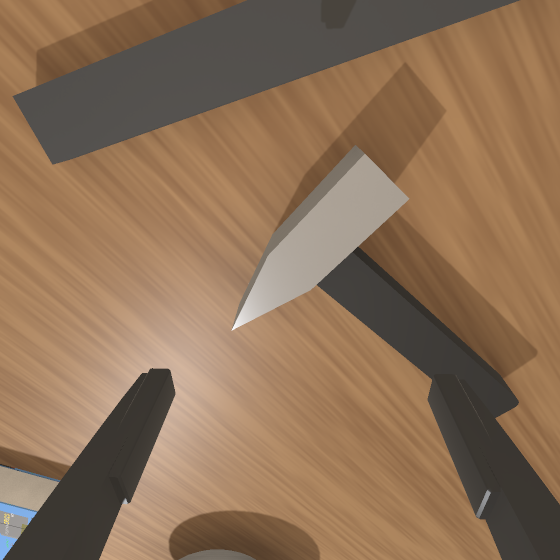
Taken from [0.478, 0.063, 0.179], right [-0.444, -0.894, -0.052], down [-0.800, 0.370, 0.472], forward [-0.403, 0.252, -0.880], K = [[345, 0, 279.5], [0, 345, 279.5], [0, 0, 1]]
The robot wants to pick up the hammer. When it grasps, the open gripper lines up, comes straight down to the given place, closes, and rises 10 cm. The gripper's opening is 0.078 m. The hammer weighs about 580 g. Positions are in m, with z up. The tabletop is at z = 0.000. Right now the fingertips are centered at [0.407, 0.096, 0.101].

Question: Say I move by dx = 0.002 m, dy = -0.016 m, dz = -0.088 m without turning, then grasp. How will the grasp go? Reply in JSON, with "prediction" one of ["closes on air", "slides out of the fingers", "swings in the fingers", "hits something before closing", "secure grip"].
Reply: {"prediction": "secure grip"}
